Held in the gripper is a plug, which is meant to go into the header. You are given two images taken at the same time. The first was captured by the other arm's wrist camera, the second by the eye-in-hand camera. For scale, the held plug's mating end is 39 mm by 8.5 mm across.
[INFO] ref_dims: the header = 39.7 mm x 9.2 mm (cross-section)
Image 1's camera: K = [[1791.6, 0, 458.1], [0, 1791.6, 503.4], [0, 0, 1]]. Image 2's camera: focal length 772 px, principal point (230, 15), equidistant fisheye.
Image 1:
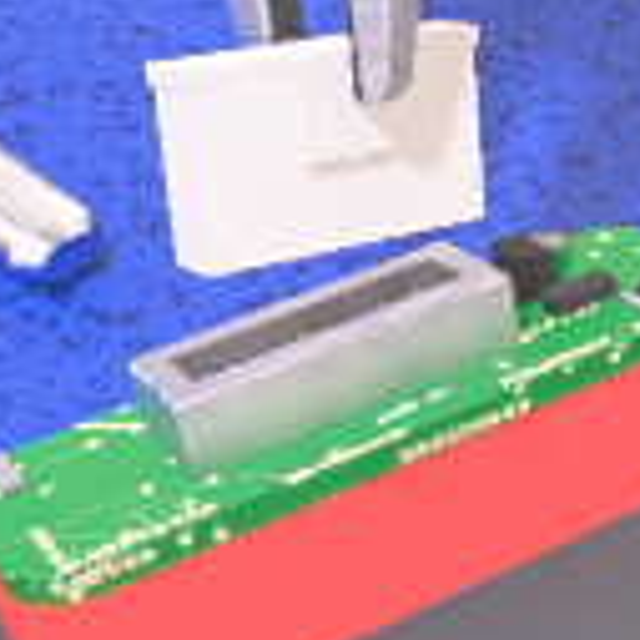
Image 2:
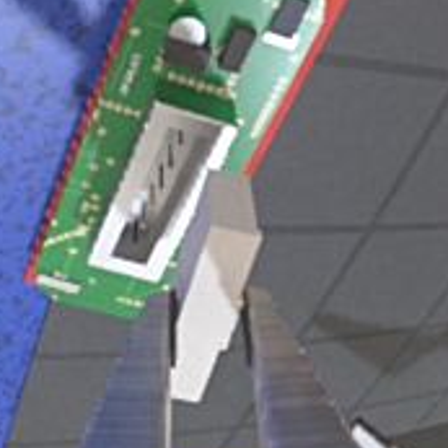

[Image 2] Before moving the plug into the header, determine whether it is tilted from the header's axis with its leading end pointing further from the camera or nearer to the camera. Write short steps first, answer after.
Leading end at (201, 250)
20 mm back along its center line: (203, 308)
If it were straight, that would be at (206, 323)
The difference has a component of 13.2 px nearer to the camera
At about 3.44 px/mm, that's 13.2 / 3.44 = 3.8 mm
Its rear end leans asin(3.8 / 20) = 11° that way, so its leading end points further from the camera
Answer: Further

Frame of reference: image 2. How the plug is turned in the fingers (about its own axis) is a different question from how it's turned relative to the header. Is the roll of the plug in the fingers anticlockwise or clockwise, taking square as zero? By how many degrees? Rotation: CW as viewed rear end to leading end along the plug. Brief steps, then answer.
Across its leading end, its midline runs from (181, 246) to (221, 255)
Square in the fingers, that would run from (181, 251) to (222, 250)
So it's rolled about 17° clockwise
Answer: Clockwise, 17°

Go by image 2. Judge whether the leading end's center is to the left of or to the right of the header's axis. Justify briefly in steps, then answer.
Leading end at (201, 250), header at (156, 201)
Gap along the axis ≈ 13.2 mm
Pushed straight in, it lands at (198, 209)
Its miss has a component of 42.0 px to the right
Scale that way ≈ 4.56 px/mm
Offset = 42.0 / 4.56 = 9.2 mm
Answer: Right

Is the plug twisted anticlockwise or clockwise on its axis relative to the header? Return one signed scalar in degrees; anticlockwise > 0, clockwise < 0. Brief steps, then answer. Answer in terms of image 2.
Across its leading end, its midline runs from (181, 246) to (221, 255)
Matched to the header, that would run from (182, 244) to (220, 256)
So it's rolled about 6° anticlockwise
Answer: 6

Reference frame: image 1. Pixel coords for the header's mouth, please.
(317, 317)

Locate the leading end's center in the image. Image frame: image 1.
(335, 241)

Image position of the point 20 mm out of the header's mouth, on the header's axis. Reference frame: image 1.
(284, 174)

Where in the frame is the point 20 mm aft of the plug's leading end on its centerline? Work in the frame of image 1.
(319, 77)

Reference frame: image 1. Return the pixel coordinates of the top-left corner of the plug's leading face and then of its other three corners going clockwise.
(177, 266), (447, 209), (484, 218), (208, 278)

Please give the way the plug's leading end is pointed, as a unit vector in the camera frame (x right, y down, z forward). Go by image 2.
[-0.05, -0.27, 0.96]

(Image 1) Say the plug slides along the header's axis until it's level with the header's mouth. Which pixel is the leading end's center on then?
(356, 336)

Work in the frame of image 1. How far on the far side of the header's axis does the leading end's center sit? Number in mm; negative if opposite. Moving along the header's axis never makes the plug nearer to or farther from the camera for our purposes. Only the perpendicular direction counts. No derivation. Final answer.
-8.5

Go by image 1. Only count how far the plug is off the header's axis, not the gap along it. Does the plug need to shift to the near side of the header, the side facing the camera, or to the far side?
far

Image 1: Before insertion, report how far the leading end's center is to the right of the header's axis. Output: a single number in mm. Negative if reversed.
4.3

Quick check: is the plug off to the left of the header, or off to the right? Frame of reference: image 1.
It's off to the right.

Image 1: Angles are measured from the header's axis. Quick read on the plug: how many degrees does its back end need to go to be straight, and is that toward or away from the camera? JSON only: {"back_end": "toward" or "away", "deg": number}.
{"back_end": "toward", "deg": 9}

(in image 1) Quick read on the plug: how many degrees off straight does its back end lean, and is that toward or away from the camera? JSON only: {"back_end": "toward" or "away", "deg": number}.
{"back_end": "away", "deg": 9}
